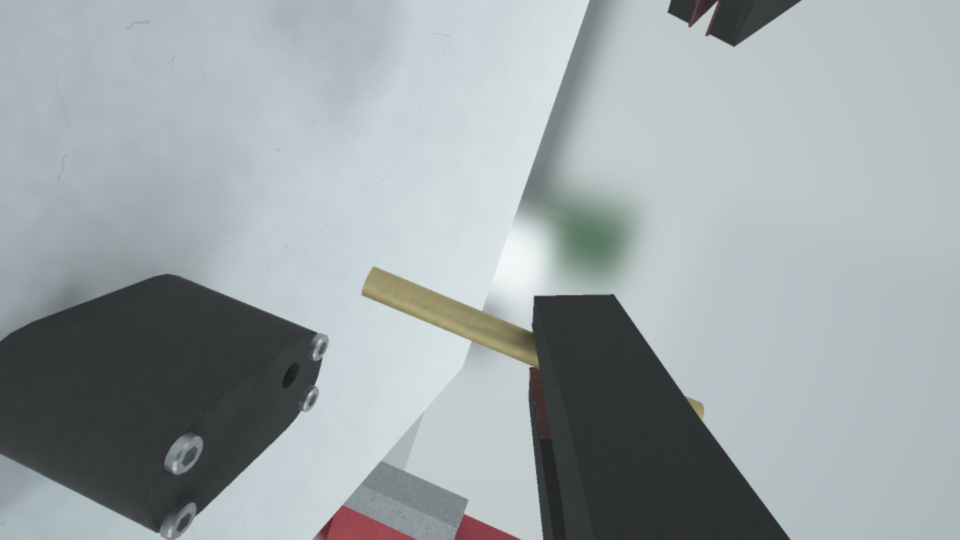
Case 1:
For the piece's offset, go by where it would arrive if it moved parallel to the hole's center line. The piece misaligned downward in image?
No
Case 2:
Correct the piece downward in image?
Yes
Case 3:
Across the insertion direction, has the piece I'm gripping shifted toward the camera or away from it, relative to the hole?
It has shifted toward the camera.
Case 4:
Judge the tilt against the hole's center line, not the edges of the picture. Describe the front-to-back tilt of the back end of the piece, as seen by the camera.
Leaning away from the camera
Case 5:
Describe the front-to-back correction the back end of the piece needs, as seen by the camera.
Leaning toward the camera
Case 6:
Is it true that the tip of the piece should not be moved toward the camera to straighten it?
Yes
